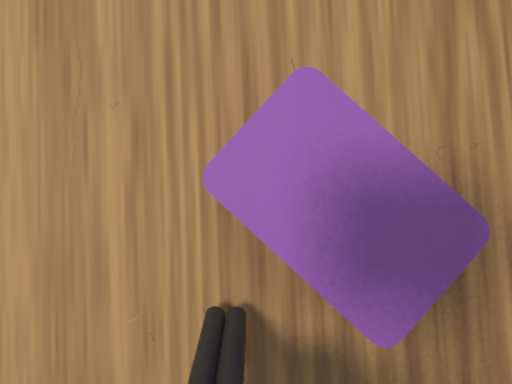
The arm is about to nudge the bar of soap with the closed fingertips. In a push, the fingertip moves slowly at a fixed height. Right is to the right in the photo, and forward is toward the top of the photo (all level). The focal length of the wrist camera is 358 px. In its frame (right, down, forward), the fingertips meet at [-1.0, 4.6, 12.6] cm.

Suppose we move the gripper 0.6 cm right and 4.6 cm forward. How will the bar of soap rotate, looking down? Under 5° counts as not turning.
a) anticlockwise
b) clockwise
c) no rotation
b

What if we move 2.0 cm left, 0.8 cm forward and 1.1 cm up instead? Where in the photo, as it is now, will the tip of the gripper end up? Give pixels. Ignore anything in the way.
[160, 307]
